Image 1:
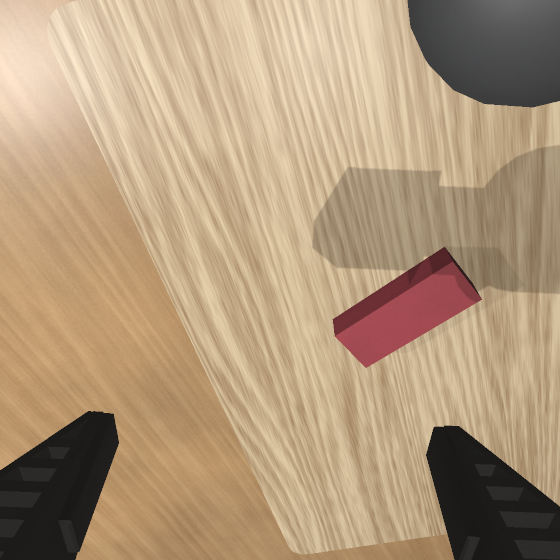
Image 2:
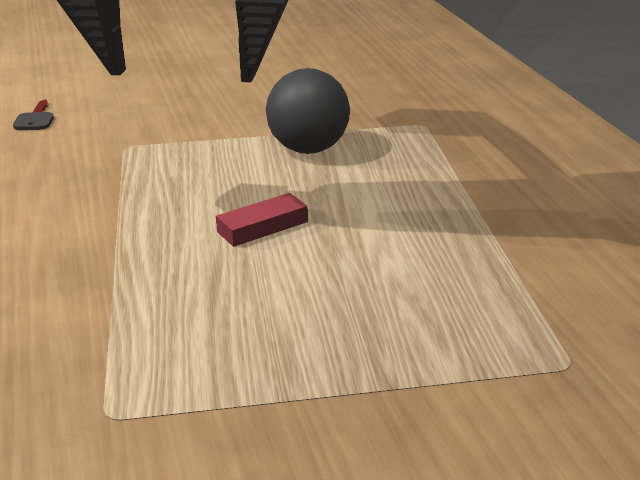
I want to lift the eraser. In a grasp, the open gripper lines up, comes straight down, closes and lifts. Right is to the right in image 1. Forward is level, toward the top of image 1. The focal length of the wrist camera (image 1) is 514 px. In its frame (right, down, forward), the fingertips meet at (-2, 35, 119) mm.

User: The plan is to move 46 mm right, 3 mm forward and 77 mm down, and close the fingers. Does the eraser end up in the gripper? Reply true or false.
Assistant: false

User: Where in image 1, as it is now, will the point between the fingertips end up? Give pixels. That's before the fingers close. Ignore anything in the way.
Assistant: (410, 260)

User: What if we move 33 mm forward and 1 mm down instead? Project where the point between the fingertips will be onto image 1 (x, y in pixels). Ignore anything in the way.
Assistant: (272, 313)

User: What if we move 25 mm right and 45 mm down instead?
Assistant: (360, 321)

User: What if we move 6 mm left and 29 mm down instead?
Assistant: (255, 352)
